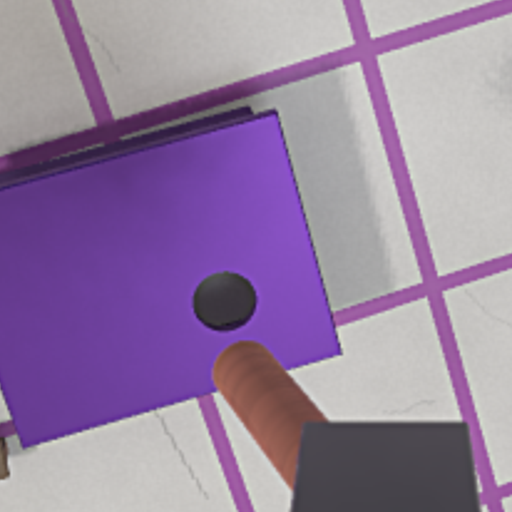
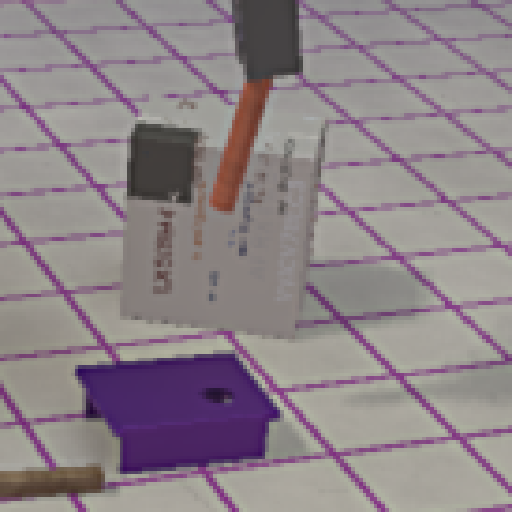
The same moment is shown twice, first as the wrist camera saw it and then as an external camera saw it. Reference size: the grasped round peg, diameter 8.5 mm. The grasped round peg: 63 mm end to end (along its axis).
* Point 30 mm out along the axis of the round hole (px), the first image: (241, 368)
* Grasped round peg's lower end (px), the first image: (243, 369)
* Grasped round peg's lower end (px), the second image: (221, 206)
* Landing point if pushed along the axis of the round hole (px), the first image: (209, 236)
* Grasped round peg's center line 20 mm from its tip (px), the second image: (239, 145)

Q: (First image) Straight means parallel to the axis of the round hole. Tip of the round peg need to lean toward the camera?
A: No
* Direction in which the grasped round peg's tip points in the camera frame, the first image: [-0.39, -0.32, 0.86]
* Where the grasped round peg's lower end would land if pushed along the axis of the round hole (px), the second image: (206, 377)
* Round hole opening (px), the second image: (216, 394)

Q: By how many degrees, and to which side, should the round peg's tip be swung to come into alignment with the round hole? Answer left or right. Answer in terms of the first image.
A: 11 degrees, right

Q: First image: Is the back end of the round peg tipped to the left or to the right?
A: right

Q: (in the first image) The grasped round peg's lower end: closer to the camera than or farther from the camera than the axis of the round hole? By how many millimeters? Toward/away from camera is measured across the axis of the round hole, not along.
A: 12 mm closer
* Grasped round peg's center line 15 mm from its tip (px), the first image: (279, 415)
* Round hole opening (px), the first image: (224, 301)
